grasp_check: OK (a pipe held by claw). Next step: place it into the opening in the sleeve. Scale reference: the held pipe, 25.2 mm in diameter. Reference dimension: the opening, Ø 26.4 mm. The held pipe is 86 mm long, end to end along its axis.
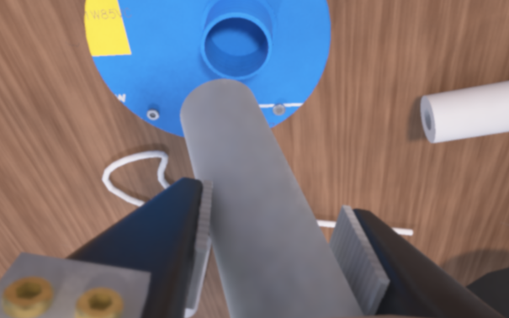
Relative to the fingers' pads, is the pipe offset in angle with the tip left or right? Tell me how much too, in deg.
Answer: left, 18°
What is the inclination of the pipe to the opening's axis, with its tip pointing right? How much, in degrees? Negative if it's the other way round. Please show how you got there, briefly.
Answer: Tip at (218, 112)
50 mm back along its center line: (265, 237)
If it were straight, that would be at (200, 234)
The difference has a component of 64.9 px right
At about 4.27 px/mm, that's 64.9 / 4.27 = 15.2 mm
Its tail end leans asin(15.2 / 50) = 18° that way, so its tip points left
=> -18
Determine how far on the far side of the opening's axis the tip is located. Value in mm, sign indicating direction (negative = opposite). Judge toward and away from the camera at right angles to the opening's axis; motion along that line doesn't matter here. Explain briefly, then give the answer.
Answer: Tip at (218, 112), opening at (236, 48)
Gap along the axis ≈ 45.4 mm
Pushed straight in, it lands at (228, 49)
Its miss has a component of 2.1 px away from the camera
Scale that way ≈ 2.25 px/mm
Offset = 2.1 / 2.25 = 0.9 mm
=> 0.9
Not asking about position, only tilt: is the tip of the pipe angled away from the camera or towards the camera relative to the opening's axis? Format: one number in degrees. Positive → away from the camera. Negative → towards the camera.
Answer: -1
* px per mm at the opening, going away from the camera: 2.3
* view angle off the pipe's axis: 39°
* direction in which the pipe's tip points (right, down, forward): [-0.24, -0.65, 0.72]
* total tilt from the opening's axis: 18°
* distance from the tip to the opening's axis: 3.4 mm
